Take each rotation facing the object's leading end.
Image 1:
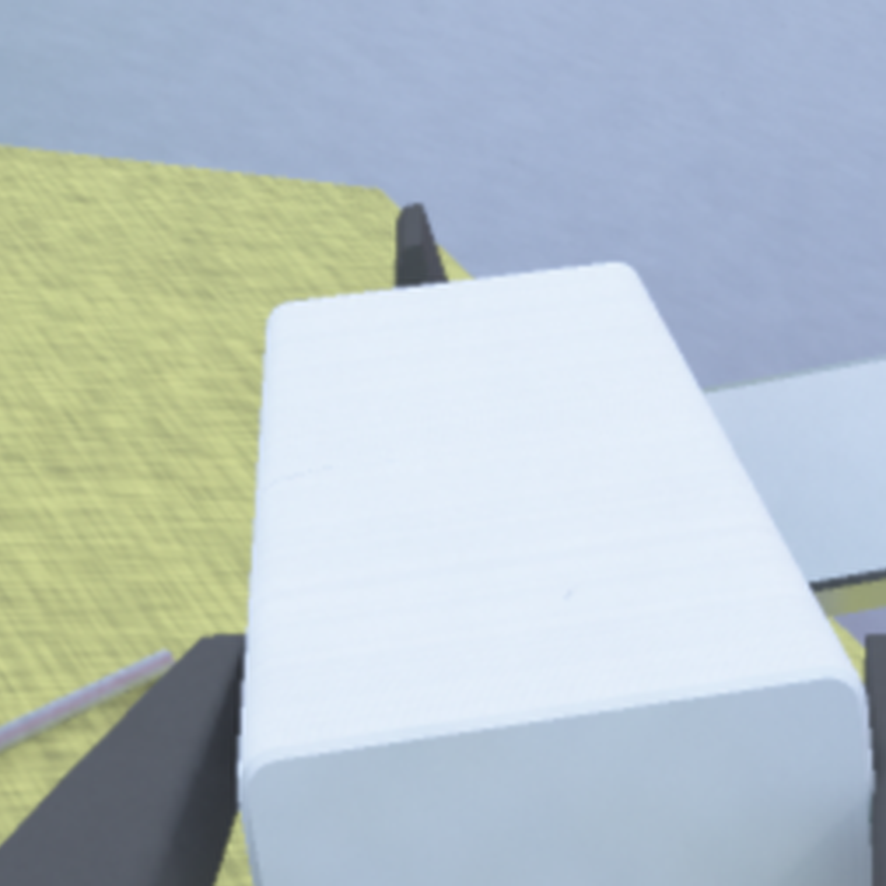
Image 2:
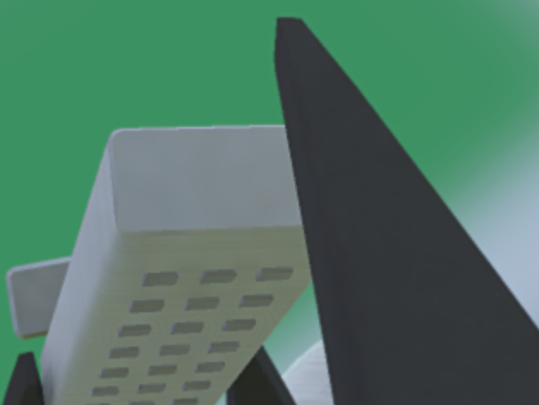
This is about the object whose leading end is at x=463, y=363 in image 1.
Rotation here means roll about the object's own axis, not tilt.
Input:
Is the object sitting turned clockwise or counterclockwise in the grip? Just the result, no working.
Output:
clockwise
